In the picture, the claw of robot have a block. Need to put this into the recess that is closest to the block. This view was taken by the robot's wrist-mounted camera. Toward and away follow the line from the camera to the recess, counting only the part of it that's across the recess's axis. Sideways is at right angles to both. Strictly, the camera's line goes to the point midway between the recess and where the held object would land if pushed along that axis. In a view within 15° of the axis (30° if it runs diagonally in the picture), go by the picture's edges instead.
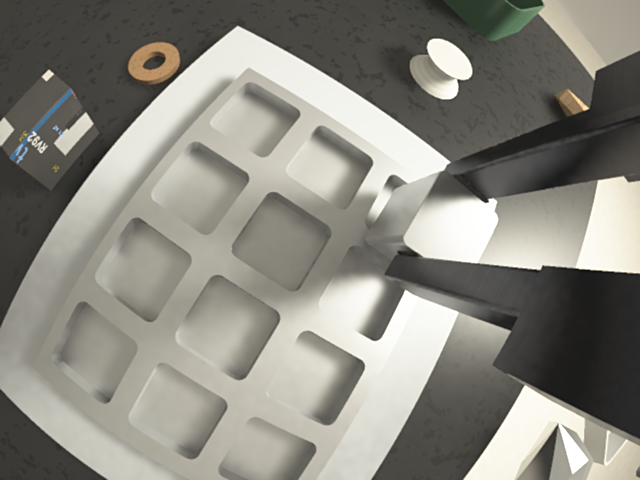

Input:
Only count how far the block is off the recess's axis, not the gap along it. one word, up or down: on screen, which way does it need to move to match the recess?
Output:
up

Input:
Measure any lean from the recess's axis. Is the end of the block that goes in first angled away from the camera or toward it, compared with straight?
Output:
away

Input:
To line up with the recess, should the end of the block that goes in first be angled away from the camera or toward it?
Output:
toward

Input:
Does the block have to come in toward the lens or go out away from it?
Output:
out

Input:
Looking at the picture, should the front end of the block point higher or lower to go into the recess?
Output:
lower

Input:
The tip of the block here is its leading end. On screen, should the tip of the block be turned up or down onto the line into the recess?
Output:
down

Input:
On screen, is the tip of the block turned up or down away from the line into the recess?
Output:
up
